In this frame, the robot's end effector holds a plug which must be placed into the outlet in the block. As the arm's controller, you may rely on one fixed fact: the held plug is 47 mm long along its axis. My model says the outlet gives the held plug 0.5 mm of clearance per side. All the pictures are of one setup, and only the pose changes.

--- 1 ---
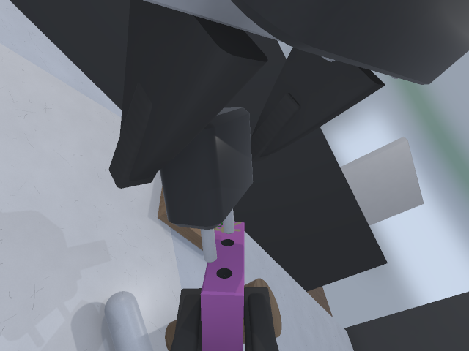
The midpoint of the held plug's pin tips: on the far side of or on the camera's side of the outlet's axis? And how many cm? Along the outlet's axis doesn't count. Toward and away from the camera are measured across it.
Far side, 0.17 cm
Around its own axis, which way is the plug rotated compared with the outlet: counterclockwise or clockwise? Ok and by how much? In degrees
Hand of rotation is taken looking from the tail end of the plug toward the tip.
Clockwise, 16.3°
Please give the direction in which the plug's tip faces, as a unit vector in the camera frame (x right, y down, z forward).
[0.08, 0.95, 0.30]

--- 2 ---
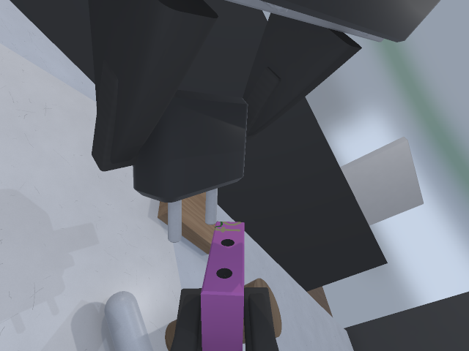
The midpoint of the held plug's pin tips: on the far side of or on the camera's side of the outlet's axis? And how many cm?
Far side, 0.22 cm
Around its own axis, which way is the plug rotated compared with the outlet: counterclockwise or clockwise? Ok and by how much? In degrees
Clockwise, 32.2°
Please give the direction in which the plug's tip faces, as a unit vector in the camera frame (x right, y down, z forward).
[-0.05, 0.97, 0.23]

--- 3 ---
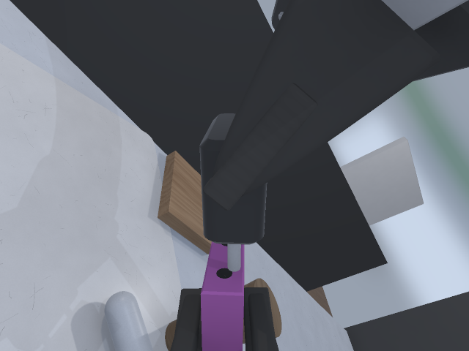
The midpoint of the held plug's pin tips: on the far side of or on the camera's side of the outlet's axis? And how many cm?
Far side, 0.23 cm
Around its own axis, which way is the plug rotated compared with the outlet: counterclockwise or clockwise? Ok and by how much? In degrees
0.0°
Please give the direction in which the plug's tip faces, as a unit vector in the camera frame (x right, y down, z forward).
[0.00, 0.92, 0.39]

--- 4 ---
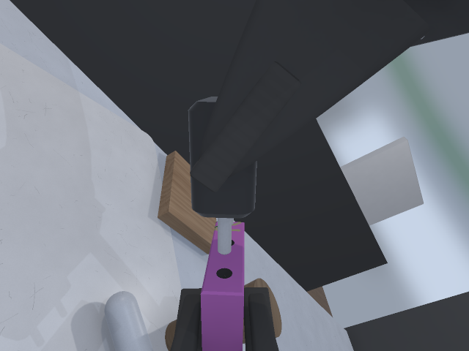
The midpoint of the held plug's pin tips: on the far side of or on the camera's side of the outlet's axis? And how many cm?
0.00 cm
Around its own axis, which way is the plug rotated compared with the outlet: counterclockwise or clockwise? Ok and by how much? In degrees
0.0°
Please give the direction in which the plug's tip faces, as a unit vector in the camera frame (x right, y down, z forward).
[-0.01, 0.95, 0.31]

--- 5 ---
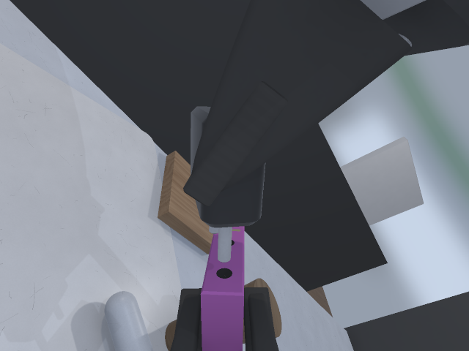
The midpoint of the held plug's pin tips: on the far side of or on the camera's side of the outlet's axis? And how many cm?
Far side, 0.05 cm
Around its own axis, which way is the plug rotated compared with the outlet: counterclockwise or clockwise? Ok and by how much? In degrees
Counterclockwise, 15.4°
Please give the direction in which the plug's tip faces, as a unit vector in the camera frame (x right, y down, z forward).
[-0.05, 0.95, 0.29]
